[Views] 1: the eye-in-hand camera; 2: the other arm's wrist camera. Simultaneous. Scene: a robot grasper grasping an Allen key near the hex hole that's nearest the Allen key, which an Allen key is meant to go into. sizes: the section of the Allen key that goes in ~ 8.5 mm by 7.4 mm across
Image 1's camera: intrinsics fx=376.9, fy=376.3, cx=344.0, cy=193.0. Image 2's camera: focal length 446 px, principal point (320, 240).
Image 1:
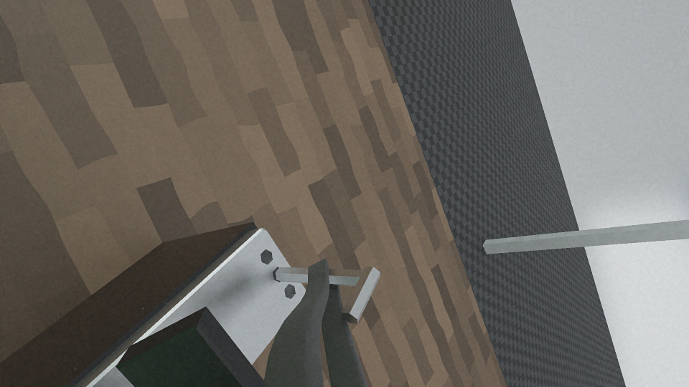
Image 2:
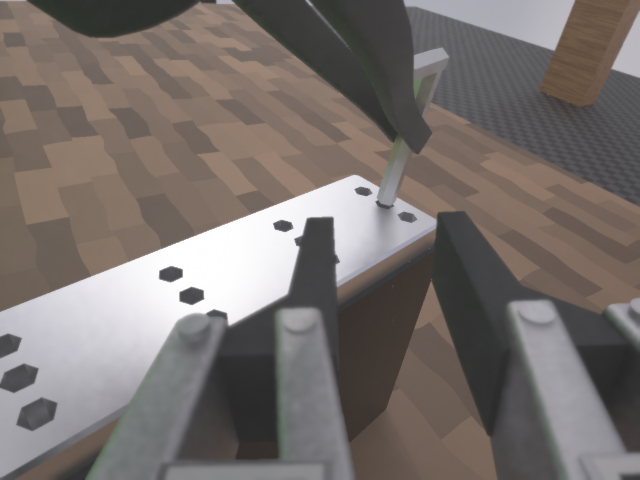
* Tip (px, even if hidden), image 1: (280, 274)
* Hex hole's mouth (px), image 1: (278, 274)
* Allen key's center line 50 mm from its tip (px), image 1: (349, 277)
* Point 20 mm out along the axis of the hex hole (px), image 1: (301, 273)
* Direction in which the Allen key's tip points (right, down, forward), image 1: [-0.78, 0.10, 0.62]
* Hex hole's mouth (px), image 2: (384, 203)
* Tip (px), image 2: (385, 200)
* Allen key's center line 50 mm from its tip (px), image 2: (422, 92)
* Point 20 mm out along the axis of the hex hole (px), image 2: (394, 163)
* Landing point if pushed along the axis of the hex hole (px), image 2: (384, 203)
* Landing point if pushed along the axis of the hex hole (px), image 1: (278, 274)

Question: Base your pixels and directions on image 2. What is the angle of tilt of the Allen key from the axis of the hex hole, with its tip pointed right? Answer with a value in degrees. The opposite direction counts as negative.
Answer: -5

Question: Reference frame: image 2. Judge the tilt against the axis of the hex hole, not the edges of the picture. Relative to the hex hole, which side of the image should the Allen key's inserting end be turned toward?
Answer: Right

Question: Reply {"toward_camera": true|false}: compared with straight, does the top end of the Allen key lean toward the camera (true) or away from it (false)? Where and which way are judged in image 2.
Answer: {"toward_camera": true}

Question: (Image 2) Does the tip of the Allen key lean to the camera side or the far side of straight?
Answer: It leans to the far side, by 3°.

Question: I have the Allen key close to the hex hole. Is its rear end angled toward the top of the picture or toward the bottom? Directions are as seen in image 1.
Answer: Bottom

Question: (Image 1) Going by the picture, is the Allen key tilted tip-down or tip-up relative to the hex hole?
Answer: tip-up
